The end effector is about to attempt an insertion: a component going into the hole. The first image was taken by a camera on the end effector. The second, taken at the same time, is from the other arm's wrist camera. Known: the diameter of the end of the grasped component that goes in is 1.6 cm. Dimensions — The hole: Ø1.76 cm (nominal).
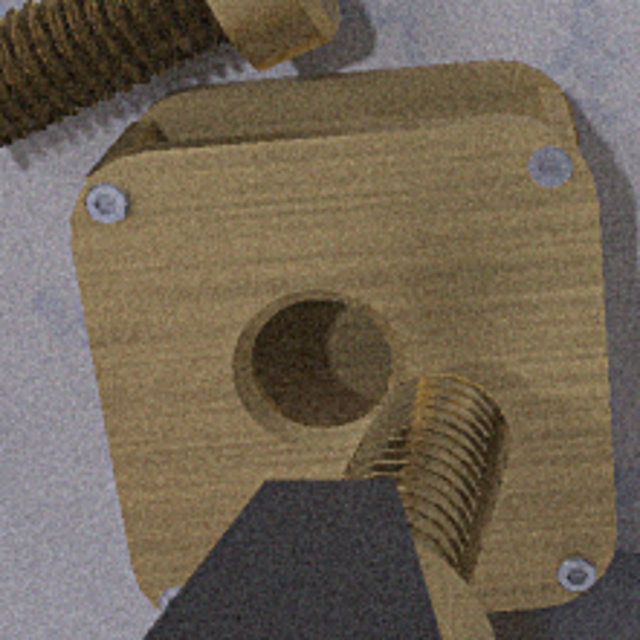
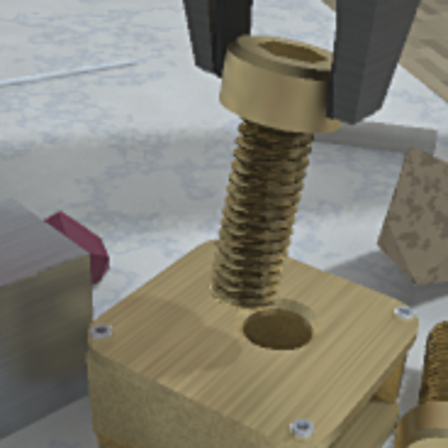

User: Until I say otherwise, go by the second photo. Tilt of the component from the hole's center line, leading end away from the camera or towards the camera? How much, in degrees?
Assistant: Towards, 7°
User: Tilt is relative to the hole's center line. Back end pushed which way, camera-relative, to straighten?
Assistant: Toward the camera.
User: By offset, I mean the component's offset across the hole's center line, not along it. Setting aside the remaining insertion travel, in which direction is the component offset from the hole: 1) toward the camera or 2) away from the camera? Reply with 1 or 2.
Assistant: 1
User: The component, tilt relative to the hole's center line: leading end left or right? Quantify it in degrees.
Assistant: Left, 7°
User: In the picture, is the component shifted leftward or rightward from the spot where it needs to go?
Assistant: It's shifted leftward.
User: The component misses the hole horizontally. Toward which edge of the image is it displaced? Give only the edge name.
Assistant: left
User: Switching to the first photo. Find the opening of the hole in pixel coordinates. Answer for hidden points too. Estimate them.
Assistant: (320, 371)
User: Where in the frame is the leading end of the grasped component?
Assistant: (443, 434)
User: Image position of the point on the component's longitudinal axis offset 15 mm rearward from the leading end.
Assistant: (416, 499)
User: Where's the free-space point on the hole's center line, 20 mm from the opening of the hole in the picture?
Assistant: (302, 450)
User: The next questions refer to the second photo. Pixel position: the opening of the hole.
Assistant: (278, 323)
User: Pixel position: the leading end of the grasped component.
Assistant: (242, 294)
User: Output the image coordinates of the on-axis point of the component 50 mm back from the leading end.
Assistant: (289, 68)
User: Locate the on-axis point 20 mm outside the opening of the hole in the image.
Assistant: (284, 253)
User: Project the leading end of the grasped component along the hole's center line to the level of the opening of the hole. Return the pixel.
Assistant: (239, 351)
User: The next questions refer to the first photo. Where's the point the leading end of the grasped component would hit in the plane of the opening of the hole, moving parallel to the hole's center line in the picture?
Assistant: (444, 372)
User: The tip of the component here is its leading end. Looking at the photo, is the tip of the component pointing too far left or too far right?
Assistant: It's pointing too far right.
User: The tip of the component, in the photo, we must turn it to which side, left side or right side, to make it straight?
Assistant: left
